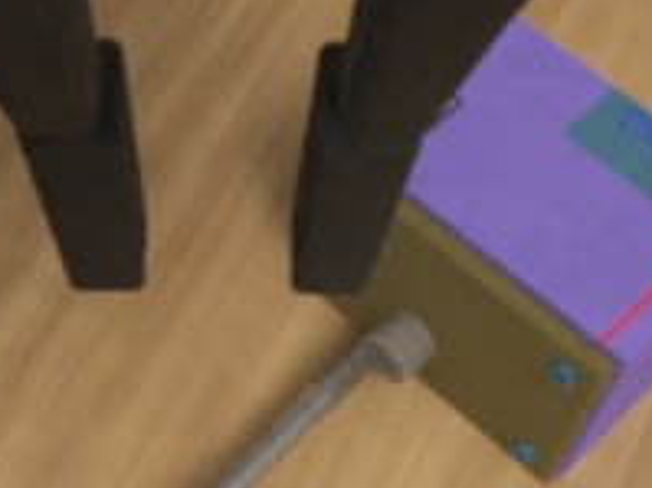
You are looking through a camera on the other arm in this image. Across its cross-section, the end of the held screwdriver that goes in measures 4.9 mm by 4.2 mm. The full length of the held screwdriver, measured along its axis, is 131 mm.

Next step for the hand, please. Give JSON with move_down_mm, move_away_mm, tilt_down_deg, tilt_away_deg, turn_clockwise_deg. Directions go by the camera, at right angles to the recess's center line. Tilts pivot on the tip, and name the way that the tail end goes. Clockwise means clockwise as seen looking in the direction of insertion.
{"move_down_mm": 2.4, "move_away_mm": -0.3, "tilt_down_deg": -3, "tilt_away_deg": 1, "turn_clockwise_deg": 5}
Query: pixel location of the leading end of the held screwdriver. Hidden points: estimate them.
[365, 355]
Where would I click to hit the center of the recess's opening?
[382, 361]
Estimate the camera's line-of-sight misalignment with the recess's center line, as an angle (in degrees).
64°
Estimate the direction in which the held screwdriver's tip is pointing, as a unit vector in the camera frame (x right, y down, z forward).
[0.67, -0.65, 0.35]
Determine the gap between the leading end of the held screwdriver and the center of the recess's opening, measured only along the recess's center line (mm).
1.3 mm
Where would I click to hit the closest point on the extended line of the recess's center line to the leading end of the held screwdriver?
[376, 366]
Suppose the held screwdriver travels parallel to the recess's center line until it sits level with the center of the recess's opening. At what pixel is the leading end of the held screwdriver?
[371, 350]
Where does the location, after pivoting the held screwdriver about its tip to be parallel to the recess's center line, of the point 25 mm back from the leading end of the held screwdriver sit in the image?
[252, 456]
